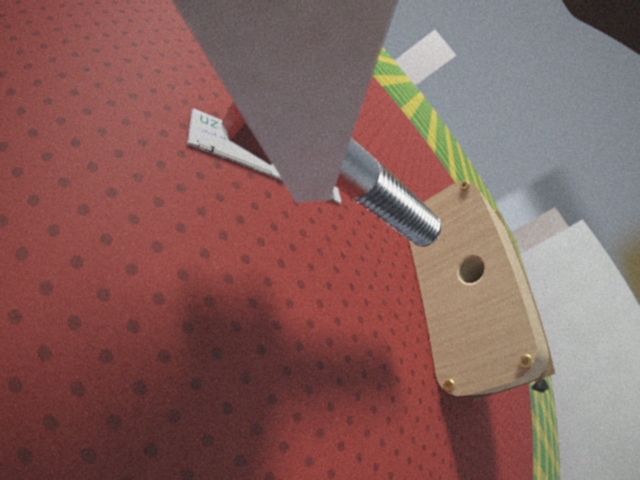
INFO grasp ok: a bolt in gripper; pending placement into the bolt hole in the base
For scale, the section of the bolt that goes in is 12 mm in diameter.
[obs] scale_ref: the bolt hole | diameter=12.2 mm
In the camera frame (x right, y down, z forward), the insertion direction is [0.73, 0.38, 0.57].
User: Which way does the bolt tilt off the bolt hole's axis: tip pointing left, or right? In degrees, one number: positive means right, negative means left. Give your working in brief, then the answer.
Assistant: Tip at [426, 230]
30 mm back along its center line: [372, 186]
If it were straight, that would be at [369, 185]
The difference has a component of 3.7 px right
At about 3.46 px/mm, that's 3.7 / 3.46 = 1.1 mm
Its tail end leans asin(1.1 / 30) = 2° that way, so its tip points left
Final answer: -2
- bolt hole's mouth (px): [470, 269]
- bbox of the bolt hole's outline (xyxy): [458, 256, 483, 283]
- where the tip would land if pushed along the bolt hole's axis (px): [472, 270]
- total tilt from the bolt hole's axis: 3 degrees
